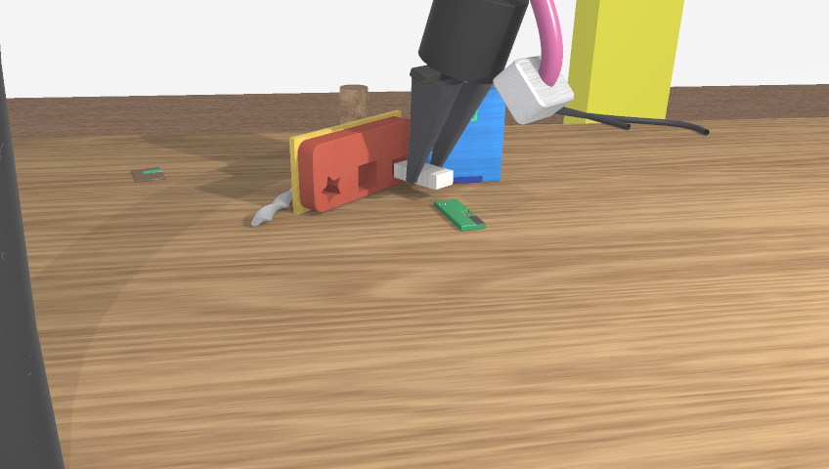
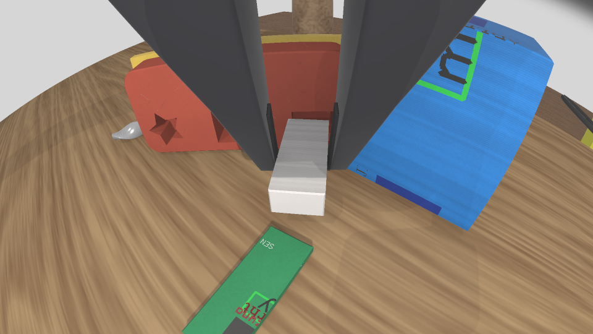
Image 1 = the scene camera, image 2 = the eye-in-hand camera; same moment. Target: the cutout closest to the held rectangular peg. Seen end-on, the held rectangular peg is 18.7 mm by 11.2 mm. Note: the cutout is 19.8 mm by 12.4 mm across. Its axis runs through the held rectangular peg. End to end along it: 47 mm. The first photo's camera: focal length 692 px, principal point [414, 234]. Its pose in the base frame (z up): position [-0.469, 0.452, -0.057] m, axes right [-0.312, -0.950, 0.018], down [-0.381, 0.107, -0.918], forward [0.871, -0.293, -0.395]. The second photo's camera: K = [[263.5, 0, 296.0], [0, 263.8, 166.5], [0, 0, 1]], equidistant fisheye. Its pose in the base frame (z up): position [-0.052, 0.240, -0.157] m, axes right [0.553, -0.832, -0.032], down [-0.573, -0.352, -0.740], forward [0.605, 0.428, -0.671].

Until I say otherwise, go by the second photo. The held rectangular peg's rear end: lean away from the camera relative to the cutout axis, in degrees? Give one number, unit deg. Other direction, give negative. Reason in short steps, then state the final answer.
If it were straight, the held rectangular peg would be seen about 34° from end-on
It's seen about 32° from end-on
Its rear end leans 34 - 32 = 2° toward the camera, so its tip points away from the camera
Answer: -2
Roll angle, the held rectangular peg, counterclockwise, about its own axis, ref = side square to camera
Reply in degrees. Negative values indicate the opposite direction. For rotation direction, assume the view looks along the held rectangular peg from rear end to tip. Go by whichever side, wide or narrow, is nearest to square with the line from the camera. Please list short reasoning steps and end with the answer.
Across its tip, its midline runs from [289, 128] to [327, 130]
Square to the camera, that would run from [289, 126] to [327, 132]
So it's rolled about 7° counterclockwise
Answer: 7
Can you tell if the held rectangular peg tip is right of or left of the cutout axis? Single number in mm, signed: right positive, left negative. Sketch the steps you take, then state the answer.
Tip at [308, 129], cutout at [312, 122]
Gap along the axis ≈ 3.7 mm
Pushed straight in, it lands at [308, 125]
Its miss has a component of 4.6 px left
Scale that way ≈ 2.09 px/mm
Offset = 4.6 / 2.09 = 2.2 mm
Answer: -2.2
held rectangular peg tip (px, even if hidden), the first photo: [402, 168]
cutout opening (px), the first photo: [400, 164]
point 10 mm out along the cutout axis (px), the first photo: [409, 167]
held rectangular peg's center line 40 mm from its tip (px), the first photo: [438, 178]
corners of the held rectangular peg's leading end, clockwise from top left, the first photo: [393, 163], [409, 159], [409, 171], [393, 176]
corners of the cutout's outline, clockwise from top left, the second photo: [291, 111], [334, 111], [332, 132], [292, 133]
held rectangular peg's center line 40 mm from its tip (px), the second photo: [298, 190]
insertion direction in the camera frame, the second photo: [0.01, -0.67, 0.74]
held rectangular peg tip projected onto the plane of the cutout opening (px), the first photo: [398, 167]
